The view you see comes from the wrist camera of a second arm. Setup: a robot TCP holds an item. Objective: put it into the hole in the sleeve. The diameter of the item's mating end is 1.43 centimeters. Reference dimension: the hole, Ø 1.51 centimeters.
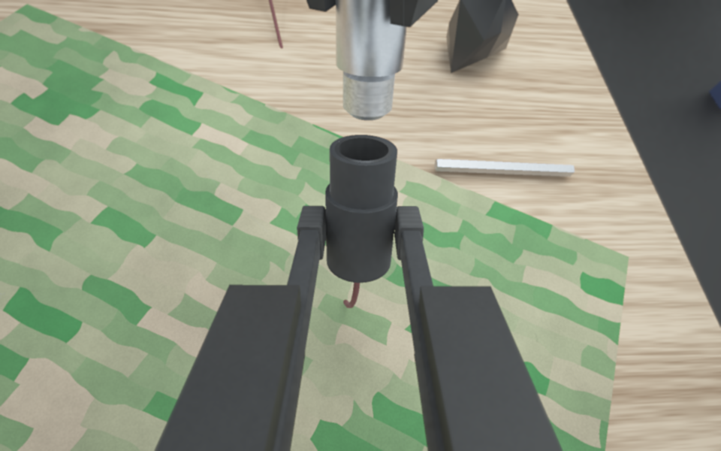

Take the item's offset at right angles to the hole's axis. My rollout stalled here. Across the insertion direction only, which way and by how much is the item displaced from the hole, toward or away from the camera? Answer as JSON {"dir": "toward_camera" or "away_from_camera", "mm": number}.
{"dir": "away_from_camera", "mm": 4}
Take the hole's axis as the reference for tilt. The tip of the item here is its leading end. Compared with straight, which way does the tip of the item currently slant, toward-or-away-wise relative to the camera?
Away from the camera
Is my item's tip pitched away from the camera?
Yes.
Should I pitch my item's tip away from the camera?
No.
